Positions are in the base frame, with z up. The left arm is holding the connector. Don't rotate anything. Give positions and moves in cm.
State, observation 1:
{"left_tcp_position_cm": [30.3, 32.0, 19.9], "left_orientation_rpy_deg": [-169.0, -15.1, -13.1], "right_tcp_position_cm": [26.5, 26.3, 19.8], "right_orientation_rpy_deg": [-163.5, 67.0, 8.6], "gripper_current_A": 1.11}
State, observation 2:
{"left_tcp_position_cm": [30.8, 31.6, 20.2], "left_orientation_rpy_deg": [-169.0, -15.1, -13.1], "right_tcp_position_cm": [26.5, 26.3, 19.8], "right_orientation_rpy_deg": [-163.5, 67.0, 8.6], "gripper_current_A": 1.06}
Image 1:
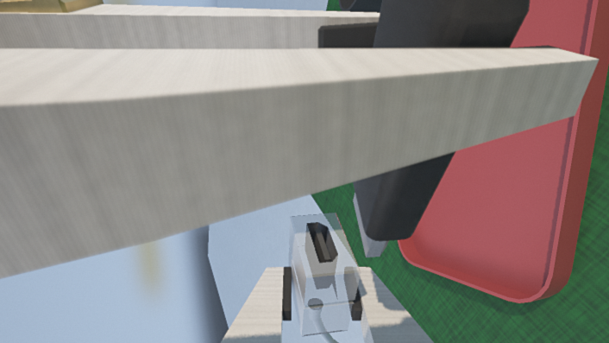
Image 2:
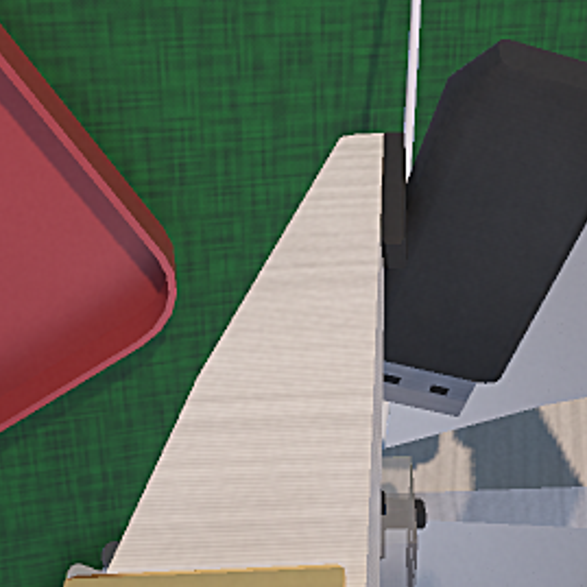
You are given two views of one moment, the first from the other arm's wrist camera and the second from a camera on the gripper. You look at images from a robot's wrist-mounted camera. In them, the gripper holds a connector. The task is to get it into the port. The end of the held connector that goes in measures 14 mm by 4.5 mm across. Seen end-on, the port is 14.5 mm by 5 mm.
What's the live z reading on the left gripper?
20.2
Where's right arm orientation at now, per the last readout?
[-163.5, 67.0, 8.6]
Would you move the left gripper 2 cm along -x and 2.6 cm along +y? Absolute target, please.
[28.8, 34.2, 20.2]
